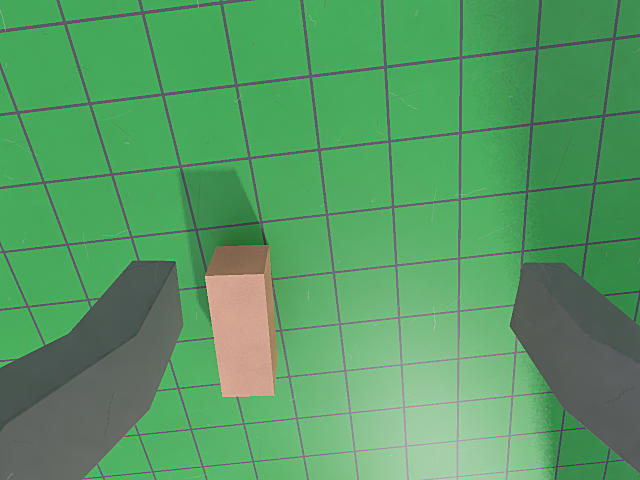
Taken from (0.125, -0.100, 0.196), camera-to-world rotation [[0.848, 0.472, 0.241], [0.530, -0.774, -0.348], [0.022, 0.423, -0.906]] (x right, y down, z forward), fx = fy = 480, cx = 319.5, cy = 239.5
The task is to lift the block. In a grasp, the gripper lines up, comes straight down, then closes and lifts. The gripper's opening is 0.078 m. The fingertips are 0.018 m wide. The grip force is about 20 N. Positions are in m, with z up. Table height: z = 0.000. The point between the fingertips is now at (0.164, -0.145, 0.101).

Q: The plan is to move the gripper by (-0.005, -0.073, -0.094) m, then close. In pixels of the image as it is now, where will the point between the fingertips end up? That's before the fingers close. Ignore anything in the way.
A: (237, 299)

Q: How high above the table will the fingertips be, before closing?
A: 0.007 m

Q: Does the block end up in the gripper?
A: Yes.
